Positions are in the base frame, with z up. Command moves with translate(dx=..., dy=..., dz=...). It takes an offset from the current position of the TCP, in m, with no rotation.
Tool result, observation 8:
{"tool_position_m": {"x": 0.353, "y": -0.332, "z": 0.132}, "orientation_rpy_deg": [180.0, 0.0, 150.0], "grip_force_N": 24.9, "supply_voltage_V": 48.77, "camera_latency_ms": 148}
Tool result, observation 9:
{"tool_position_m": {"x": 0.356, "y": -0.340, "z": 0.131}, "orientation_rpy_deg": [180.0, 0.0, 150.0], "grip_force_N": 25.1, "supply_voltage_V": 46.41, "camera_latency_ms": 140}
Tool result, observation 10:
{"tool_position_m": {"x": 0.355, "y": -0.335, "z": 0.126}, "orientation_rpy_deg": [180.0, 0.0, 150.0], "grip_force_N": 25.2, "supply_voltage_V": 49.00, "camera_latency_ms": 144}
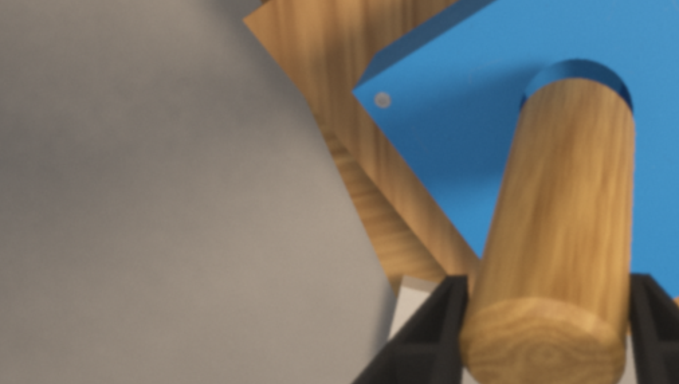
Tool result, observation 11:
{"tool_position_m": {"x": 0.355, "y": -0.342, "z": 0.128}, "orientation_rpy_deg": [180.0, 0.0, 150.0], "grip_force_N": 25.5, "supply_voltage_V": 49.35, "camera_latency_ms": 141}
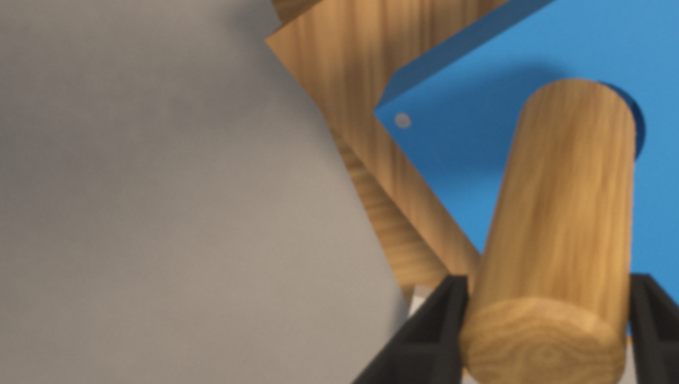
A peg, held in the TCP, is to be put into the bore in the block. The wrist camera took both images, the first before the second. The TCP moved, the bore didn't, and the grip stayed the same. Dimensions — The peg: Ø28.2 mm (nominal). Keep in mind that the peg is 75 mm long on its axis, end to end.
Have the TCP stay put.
translate(dx=0.000, dy=0.000, dz=0.000)
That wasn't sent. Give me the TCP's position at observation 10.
{"x": 0.355, "y": -0.335, "z": 0.126}
